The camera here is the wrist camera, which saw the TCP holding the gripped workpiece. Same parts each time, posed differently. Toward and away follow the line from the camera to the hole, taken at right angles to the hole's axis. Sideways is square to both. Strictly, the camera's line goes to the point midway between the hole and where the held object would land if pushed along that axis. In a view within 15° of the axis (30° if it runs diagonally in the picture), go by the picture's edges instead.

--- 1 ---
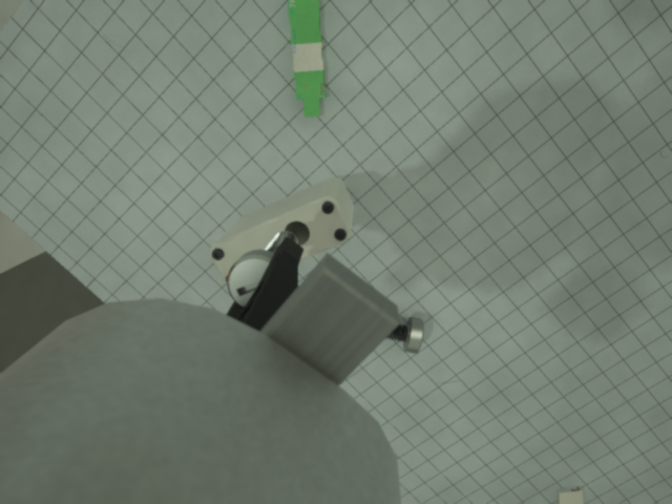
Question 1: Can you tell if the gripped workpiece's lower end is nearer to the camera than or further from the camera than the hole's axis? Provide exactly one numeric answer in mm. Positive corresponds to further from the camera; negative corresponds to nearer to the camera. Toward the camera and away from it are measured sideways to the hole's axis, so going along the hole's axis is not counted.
4
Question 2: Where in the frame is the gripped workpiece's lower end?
x=286, y=242

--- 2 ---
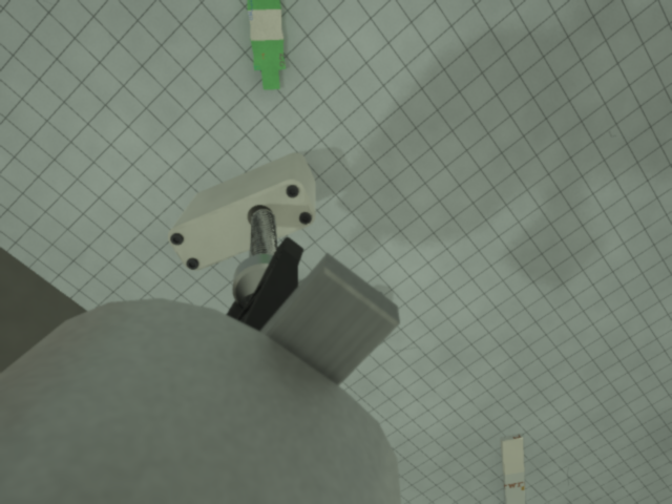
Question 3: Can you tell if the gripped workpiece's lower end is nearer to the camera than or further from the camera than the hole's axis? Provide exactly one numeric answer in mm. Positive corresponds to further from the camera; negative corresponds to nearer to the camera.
-2
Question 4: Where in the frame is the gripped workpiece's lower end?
x=263, y=219
